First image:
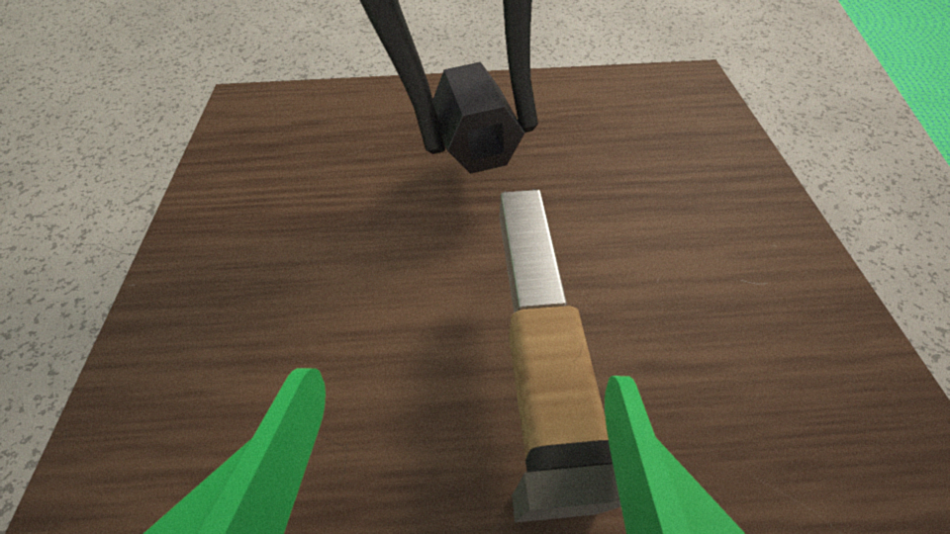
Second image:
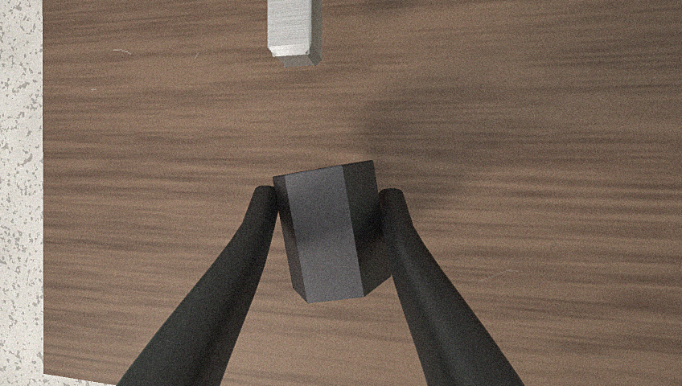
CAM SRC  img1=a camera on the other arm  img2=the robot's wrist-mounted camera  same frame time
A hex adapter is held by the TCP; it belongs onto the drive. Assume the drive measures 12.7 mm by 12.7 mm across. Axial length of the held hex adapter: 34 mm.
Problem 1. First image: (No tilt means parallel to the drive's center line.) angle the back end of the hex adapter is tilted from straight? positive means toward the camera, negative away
-4°
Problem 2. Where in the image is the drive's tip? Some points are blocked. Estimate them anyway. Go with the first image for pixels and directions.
(518, 200)
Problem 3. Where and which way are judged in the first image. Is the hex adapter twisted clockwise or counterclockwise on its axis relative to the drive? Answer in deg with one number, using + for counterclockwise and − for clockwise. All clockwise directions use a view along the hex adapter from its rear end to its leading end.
-4
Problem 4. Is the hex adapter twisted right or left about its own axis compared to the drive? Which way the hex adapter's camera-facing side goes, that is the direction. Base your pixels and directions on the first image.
left
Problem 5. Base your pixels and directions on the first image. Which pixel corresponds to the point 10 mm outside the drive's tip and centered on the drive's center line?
(514, 178)
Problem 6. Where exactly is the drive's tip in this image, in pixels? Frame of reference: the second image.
(295, 61)
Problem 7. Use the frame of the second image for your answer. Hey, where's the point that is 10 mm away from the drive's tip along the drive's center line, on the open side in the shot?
(295, 96)
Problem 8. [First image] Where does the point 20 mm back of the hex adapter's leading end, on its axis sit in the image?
(473, 113)
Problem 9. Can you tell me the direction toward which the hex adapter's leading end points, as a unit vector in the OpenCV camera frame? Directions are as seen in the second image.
[-0.17, -0.98, -0.09]
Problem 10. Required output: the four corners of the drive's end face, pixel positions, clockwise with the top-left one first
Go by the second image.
(271, 55), (308, 52), (318, 66), (284, 68)
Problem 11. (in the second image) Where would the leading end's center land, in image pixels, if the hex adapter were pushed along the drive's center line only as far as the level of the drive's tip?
(321, 60)
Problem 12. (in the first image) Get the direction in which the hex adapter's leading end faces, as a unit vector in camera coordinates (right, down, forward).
[0.24, 0.75, -0.62]
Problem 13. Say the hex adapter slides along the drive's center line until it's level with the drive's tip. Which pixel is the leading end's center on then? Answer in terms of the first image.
(495, 204)
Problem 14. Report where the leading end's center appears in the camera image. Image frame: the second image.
(321, 168)
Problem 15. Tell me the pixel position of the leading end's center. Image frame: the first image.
(486, 142)
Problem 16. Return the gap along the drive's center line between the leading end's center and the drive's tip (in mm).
30.8
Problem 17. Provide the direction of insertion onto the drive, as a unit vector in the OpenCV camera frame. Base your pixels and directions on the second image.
[0.00, -1.00, -0.03]
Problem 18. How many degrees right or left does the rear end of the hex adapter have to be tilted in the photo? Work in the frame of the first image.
10° right.
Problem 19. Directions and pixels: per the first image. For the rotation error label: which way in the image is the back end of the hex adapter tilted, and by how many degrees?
Left, 10°
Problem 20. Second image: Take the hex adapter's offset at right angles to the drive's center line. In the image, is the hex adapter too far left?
No
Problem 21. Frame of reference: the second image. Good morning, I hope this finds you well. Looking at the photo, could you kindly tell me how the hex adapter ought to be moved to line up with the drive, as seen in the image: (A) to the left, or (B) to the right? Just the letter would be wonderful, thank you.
A
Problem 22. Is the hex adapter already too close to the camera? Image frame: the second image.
Yes
